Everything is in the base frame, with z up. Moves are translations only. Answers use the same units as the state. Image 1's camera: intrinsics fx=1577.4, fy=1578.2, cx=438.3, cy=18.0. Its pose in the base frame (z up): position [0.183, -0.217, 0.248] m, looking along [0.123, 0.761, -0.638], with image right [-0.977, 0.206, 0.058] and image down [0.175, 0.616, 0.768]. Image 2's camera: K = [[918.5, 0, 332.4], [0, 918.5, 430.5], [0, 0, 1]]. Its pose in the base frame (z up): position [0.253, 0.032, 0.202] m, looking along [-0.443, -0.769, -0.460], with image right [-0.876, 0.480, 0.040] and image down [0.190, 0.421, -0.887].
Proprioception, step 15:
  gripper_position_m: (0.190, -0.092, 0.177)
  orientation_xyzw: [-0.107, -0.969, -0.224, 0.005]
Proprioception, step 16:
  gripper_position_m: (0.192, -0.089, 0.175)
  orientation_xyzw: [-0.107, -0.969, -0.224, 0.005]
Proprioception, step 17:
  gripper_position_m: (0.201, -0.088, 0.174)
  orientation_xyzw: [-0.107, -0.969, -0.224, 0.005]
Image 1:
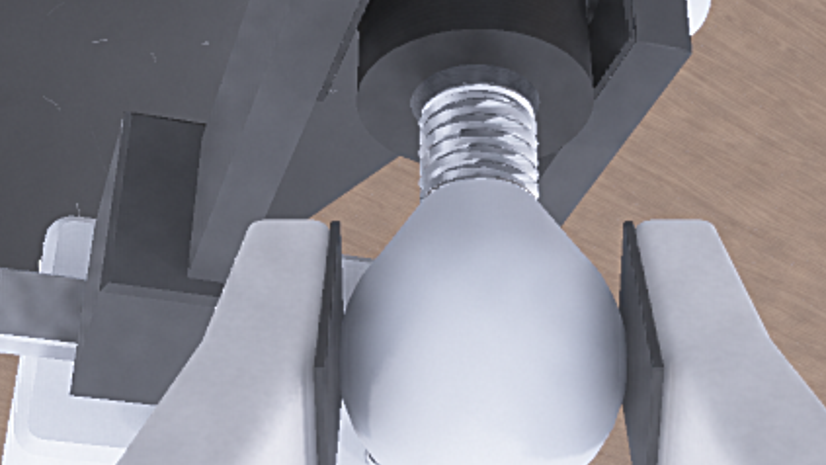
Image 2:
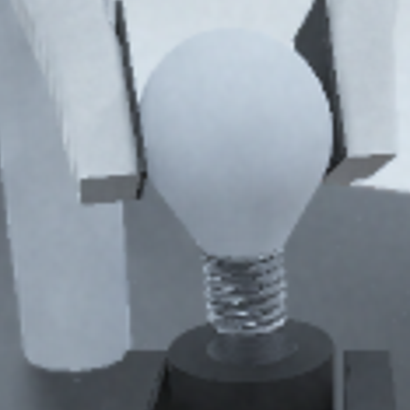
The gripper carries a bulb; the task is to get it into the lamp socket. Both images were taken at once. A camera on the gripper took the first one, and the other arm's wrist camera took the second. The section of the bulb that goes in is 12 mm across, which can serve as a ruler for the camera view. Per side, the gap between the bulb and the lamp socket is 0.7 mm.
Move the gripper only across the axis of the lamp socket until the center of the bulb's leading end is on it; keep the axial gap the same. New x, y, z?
(0.202, -0.086, 0.174)

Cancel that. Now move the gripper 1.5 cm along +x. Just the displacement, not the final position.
(0.015, 0.000, 0.000)

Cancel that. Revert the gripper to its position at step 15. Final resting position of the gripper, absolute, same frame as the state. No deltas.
(0.190, -0.092, 0.177)
